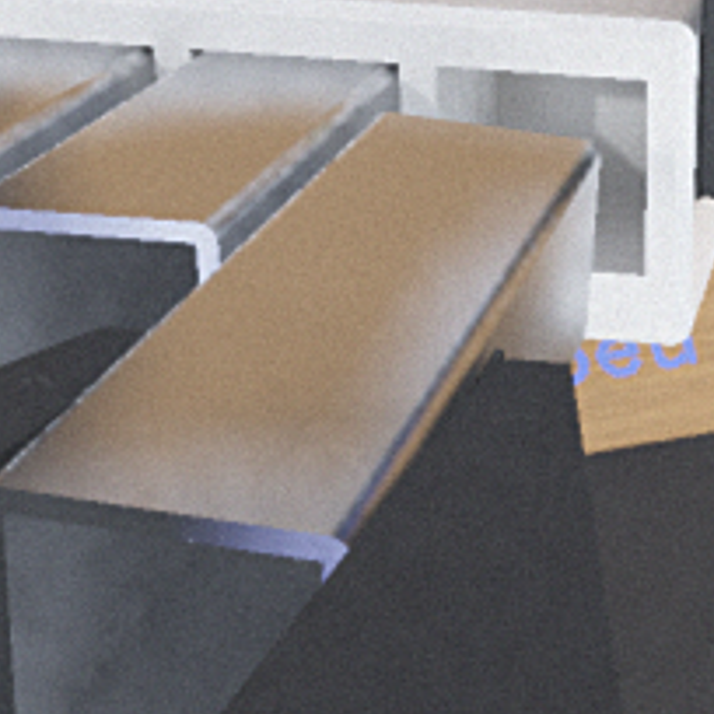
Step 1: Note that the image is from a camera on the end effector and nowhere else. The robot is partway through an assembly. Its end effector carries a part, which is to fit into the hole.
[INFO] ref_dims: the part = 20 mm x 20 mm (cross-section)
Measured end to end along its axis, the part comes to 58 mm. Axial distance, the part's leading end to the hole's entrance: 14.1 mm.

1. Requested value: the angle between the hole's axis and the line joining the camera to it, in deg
26
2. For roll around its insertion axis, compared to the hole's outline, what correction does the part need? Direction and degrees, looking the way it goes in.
Counterclockwise 4°
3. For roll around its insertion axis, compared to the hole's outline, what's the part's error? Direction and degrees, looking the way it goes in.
Clockwise 4°
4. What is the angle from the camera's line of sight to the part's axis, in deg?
29
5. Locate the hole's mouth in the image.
(542, 172)
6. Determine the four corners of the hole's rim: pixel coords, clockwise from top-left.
(435, 65), (647, 79), (646, 276), (442, 261)
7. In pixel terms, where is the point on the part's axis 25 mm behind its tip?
(383, 367)
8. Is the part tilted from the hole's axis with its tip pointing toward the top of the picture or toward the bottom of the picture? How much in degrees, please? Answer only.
0 degrees
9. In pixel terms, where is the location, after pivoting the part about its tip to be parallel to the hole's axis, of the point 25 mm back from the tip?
(384, 367)
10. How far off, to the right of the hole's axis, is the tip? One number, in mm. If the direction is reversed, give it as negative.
-1.9
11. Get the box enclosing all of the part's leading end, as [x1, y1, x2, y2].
[368, 109, 601, 346]
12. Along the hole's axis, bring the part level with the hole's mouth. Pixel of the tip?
(523, 172)
